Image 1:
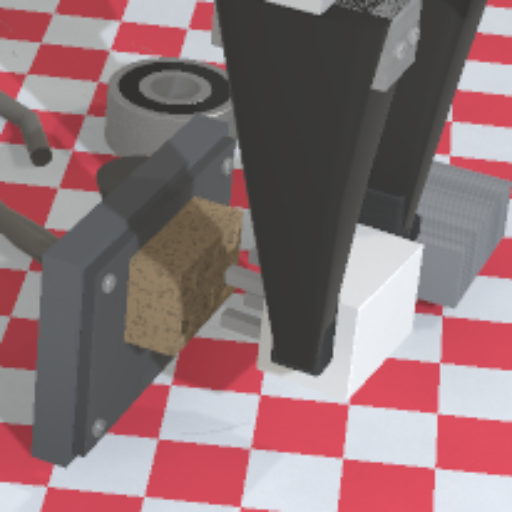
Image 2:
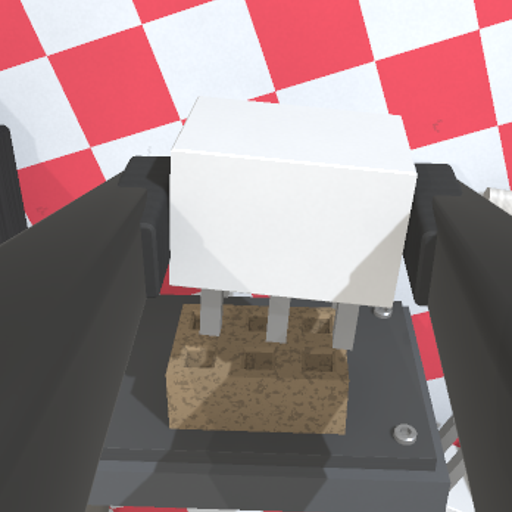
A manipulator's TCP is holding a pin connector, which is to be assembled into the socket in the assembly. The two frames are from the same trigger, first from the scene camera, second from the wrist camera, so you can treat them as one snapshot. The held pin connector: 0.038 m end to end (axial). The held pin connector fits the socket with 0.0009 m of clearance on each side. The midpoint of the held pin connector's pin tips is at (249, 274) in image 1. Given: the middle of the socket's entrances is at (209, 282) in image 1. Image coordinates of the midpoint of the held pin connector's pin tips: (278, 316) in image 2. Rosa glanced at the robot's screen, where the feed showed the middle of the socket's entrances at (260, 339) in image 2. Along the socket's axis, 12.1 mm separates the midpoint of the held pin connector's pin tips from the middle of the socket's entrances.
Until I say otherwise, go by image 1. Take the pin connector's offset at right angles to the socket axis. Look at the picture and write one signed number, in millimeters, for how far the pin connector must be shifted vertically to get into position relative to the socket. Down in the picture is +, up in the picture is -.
+5 mm
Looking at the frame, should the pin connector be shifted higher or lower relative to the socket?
Lower
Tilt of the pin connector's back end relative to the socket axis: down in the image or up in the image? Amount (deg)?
Down, 2 degrees
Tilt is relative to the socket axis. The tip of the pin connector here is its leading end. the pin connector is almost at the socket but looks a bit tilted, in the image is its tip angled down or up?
its tip is angled up.
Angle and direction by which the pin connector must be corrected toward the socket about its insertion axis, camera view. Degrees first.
2° counterclockwise
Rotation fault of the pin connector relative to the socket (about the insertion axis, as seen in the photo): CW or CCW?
CW
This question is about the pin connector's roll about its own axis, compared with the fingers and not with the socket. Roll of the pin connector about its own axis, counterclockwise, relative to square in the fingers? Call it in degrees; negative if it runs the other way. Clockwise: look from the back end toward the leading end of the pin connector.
-2
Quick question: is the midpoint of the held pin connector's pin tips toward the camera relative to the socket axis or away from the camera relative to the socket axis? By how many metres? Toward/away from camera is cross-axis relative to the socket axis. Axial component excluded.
Toward, 0.008 m
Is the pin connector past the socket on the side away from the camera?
No
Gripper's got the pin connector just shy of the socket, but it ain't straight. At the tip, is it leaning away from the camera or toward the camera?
Away
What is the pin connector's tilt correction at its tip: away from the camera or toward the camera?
The tip needs 3° toward the camera.
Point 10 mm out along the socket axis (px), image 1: (245, 293)
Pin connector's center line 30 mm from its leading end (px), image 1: (358, 311)
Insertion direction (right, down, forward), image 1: [-0.94, -0.22, 0.27]
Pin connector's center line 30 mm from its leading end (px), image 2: (292, 172)
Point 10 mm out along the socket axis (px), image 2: (260, 299)
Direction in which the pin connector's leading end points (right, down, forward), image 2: [-0.08, 0.89, 0.46]
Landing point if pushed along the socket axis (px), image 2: (277, 366)
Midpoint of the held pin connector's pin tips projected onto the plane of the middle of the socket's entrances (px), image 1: (205, 261)
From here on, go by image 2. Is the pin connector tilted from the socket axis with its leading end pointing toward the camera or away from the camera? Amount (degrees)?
0 degrees
